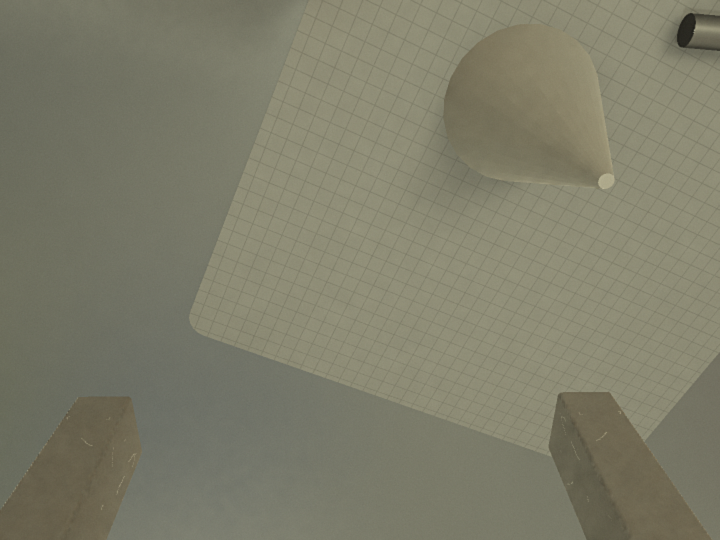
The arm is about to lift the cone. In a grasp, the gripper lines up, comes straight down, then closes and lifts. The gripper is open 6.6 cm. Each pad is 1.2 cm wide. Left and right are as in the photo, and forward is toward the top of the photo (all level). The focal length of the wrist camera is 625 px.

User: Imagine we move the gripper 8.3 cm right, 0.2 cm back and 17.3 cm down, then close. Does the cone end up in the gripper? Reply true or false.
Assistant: true
